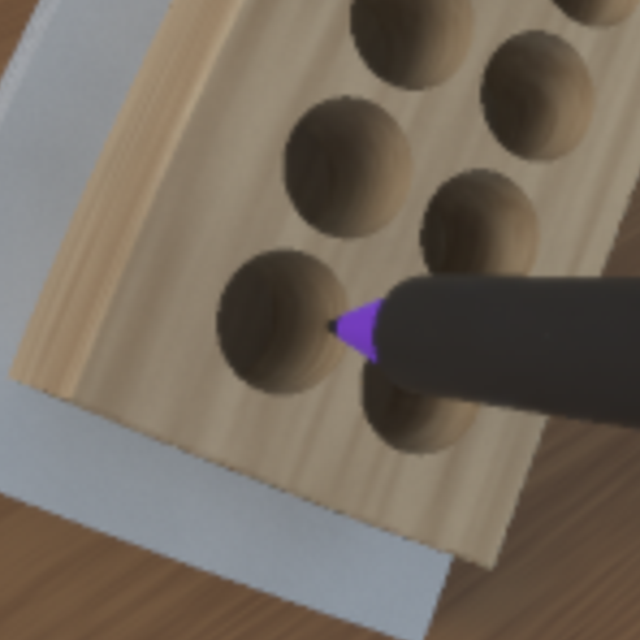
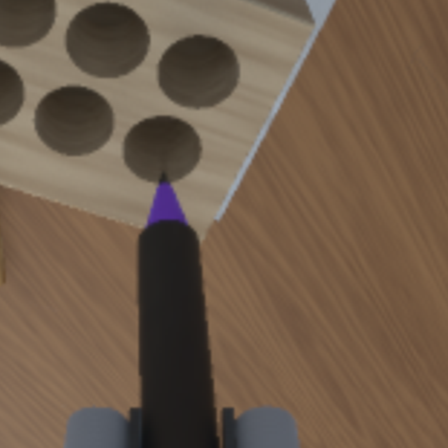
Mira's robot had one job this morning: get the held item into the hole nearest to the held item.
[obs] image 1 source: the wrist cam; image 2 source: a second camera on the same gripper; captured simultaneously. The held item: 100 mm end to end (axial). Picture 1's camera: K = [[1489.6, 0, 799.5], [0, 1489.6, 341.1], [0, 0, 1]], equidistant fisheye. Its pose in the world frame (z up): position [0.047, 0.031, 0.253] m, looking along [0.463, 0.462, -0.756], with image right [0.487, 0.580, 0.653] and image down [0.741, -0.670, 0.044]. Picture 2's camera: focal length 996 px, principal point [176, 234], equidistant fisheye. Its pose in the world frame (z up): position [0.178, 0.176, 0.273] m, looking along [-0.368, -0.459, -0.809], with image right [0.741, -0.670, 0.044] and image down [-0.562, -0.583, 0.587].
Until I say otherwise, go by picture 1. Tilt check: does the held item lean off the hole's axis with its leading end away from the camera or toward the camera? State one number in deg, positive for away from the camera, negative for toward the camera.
0

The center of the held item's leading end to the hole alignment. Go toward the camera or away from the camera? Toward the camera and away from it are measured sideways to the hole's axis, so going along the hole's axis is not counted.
Toward
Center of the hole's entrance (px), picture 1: [284, 322]
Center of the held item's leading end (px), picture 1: [330, 326]
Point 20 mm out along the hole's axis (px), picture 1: [343, 327]
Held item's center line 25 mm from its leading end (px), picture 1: [418, 333]
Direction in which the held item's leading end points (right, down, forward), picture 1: [-0.65, -0.04, 0.76]
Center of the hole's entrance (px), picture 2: [161, 150]
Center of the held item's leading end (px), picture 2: [163, 174]
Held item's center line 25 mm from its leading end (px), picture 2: [167, 238]
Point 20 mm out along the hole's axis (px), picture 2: [164, 196]
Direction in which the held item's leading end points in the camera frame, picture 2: [-0.04, -0.59, 0.81]
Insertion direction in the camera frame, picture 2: [-0.04, -0.59, 0.81]
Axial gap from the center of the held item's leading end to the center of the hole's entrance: 12.9 mm
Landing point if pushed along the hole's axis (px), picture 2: [162, 145]
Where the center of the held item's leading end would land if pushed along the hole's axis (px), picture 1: [293, 322]

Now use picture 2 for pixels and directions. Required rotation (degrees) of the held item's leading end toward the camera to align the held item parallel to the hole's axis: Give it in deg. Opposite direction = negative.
0

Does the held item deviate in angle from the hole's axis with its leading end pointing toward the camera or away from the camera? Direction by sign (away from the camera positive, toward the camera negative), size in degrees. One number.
0
